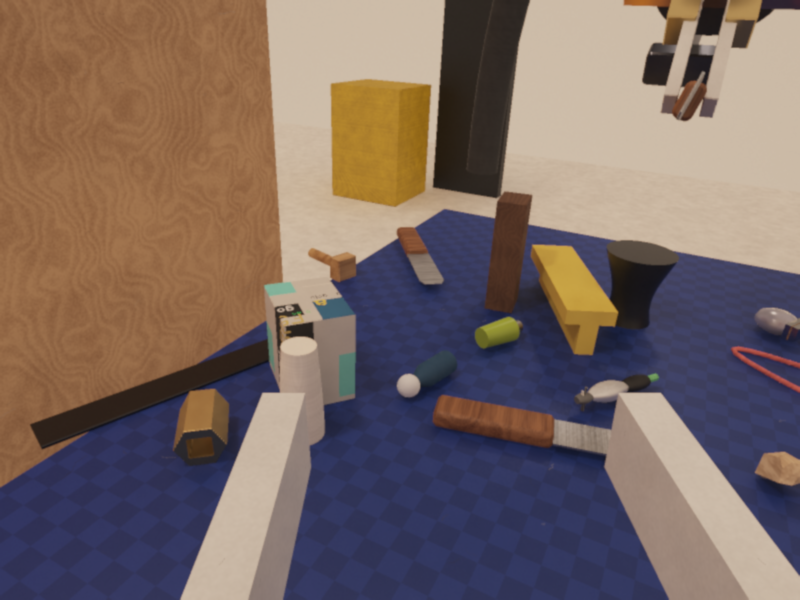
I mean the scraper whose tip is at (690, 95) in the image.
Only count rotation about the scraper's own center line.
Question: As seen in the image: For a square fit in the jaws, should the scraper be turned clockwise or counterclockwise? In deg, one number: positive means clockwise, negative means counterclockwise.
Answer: -16
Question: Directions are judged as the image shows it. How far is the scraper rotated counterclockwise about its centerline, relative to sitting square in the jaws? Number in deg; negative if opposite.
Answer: -16
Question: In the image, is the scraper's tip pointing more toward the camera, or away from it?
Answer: Toward
